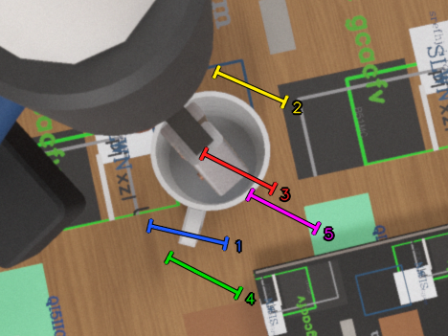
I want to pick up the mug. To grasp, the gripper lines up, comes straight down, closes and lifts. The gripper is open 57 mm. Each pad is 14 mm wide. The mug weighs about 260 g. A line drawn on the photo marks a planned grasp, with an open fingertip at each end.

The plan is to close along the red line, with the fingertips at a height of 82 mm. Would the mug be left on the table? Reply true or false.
false
